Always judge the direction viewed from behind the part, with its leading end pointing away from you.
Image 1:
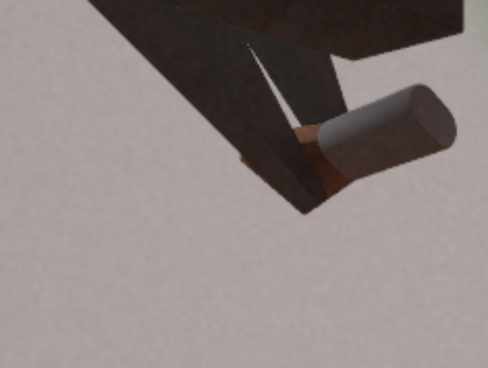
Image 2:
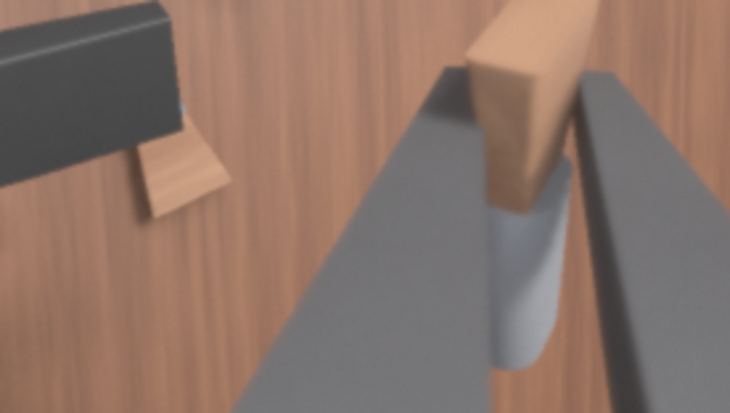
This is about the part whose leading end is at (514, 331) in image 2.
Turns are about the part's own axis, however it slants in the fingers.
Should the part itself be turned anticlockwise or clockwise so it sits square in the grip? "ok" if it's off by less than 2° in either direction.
anticlockwise
